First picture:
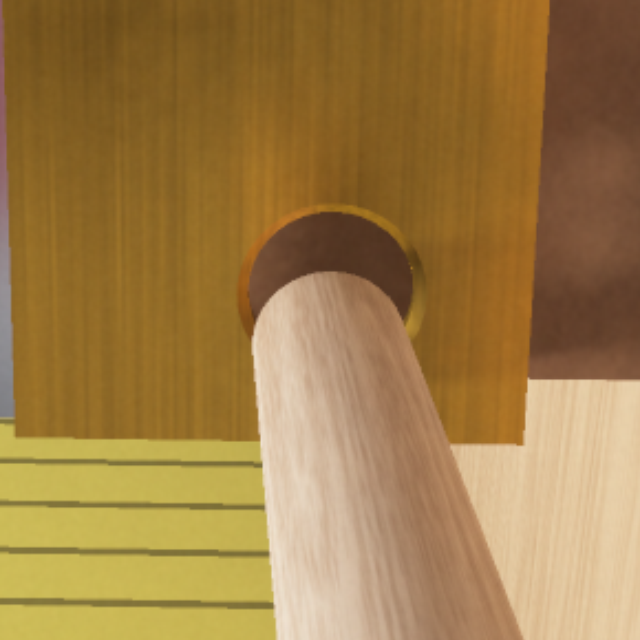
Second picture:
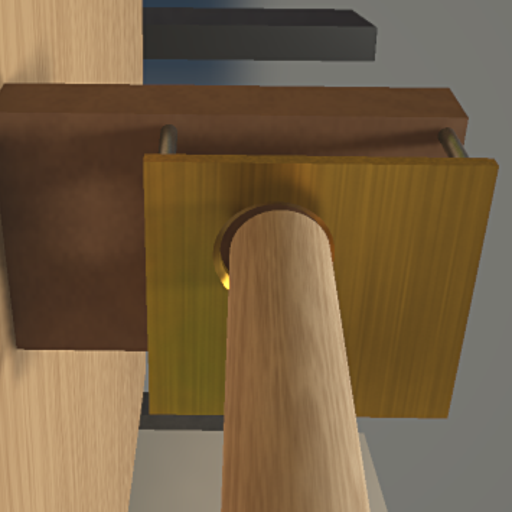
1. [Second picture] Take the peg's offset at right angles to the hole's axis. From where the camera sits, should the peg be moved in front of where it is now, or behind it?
behind

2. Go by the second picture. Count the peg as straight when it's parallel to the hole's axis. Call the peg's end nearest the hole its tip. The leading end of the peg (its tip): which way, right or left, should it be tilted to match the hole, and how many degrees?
Left, 2°

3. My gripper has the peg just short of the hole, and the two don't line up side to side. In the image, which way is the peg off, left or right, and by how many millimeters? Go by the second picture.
Right, 1.6 mm

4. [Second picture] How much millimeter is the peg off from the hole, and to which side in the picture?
1.6 mm to the right

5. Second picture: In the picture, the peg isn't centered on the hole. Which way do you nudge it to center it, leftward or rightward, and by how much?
Leftward, 1.6 mm
